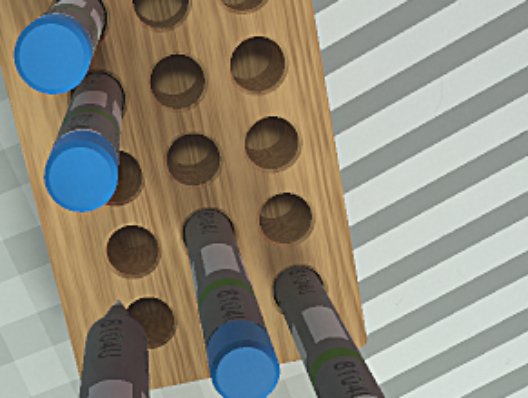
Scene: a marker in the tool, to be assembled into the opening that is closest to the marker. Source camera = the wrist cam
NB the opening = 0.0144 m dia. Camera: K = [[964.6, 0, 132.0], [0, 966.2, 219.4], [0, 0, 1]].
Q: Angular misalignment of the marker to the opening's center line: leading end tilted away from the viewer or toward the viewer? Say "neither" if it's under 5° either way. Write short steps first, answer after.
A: If it were straight, the marker would be seen about 21° from end-on
It's seen about 21° from end-on
Its rear end leans 21 - 21 = 0°
Final answer: neither

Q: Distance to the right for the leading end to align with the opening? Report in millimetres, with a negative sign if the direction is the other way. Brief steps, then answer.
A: Leading end at (118, 302), opening at (132, 251)
Gap along the axis ≈ 43.3 mm
Pushed straight in, it lands at (120, 246)
Its miss has a component of 12.0 px to the left
Scale that way ≈ 3.66 px/mm
Offset = 12.0 / 3.66 = 3.3 mm
Final answer: 3.3

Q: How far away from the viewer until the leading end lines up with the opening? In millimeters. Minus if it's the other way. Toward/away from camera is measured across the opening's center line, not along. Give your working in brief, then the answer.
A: Leading end at (118, 302), opening at (132, 251)
Gap along the axis ≈ 43.3 mm
Pushed straight in, it lands at (120, 246)
Its miss has a component of 4.8 px toward the viewer
Scale that way ≈ 3.49 px/mm
Offset = 4.8 / 3.49 = 1.4 mm
Final answer: 1.4

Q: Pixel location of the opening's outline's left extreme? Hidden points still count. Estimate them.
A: (106, 250)

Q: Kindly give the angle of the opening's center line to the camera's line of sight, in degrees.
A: 18°

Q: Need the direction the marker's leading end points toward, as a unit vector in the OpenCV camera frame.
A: [0.00, -0.27, 0.96]

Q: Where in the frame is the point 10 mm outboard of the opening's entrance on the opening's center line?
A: (132, 262)

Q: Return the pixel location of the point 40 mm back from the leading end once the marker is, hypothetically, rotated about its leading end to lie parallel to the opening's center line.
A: (115, 377)

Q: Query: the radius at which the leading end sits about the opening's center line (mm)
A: 3.6 mm
